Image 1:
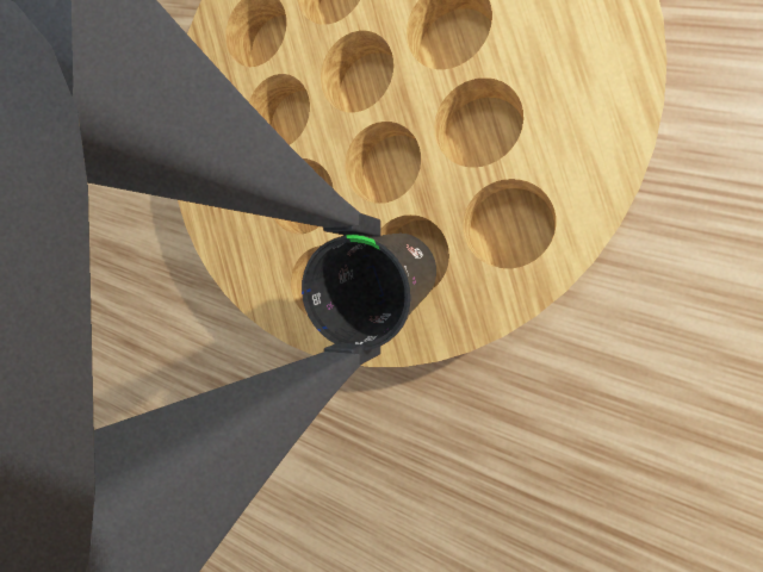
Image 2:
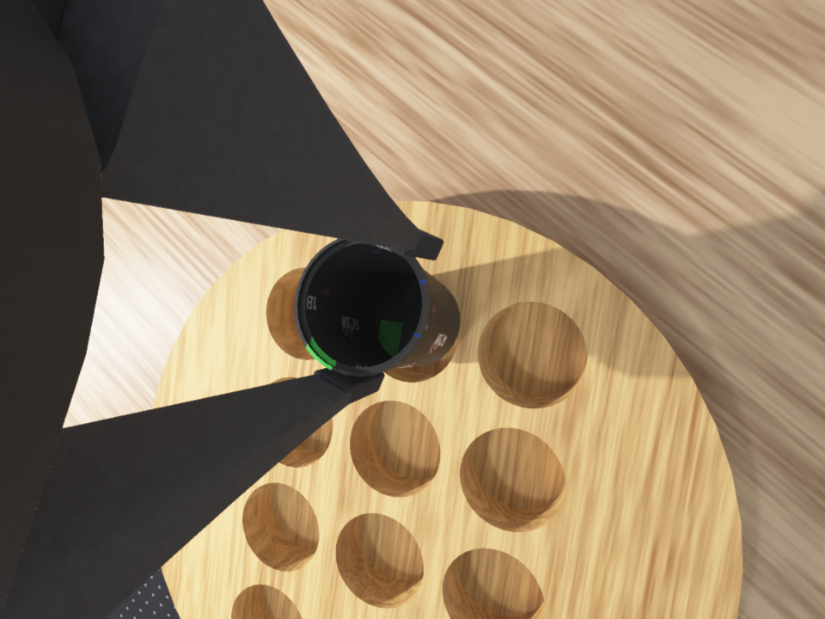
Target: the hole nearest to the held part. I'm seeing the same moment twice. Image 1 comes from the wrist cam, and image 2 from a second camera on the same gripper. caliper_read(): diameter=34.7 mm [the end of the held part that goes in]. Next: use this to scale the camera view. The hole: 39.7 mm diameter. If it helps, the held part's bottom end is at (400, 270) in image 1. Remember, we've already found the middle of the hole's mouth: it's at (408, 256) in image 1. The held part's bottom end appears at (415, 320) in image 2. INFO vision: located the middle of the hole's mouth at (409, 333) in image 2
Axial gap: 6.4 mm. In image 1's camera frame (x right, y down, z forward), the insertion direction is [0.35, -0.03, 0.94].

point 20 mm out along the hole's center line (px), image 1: (395, 254)
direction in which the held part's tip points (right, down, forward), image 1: [0.32, -0.18, 0.93]
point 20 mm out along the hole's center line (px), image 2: (391, 337)
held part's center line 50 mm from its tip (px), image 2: (367, 306)
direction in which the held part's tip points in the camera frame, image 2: [0.29, 0.11, 0.95]
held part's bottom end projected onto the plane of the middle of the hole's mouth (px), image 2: (421, 320)
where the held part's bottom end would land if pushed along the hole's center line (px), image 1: (404, 270)
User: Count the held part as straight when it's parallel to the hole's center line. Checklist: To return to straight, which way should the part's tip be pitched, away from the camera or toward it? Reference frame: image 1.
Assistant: The tip should be pitched 2° toward the camera.
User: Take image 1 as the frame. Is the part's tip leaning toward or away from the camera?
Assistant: It's leaning away from the camera.
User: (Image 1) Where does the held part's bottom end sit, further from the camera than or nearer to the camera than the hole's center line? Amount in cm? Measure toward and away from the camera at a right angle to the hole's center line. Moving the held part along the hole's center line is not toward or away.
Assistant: further, 0.17 cm
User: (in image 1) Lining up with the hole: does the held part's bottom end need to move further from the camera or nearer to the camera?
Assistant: nearer
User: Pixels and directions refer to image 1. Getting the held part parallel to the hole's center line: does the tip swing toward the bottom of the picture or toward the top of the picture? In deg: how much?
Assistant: down, 8°
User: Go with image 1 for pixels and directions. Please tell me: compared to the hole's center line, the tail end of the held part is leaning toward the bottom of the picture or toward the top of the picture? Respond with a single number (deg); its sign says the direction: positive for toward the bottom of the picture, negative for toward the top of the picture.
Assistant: 8
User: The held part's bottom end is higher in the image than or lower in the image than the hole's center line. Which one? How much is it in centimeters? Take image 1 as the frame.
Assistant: lower, 0.69 cm
